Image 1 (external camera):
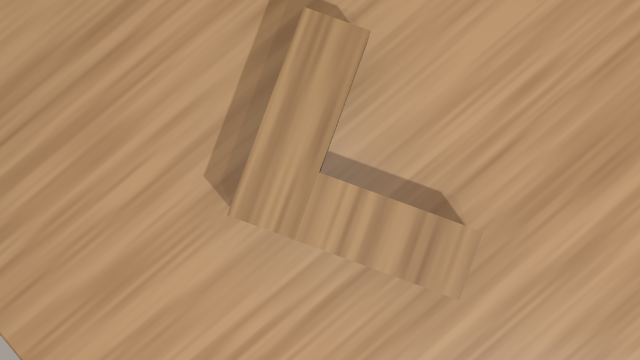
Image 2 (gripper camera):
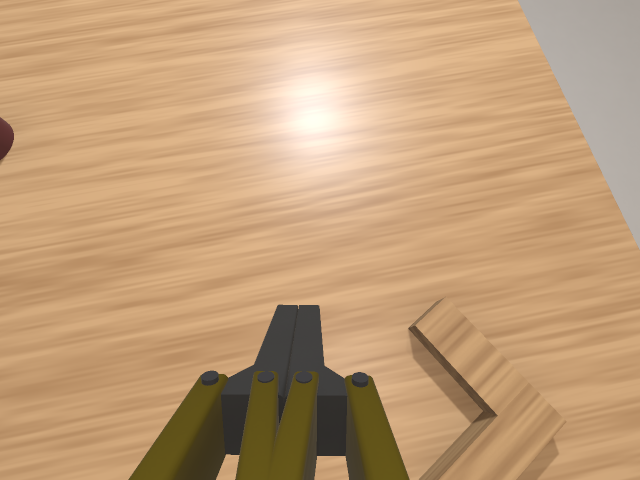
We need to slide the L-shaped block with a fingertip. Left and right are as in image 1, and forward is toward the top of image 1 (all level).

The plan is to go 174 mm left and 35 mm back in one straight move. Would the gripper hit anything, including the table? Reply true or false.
false
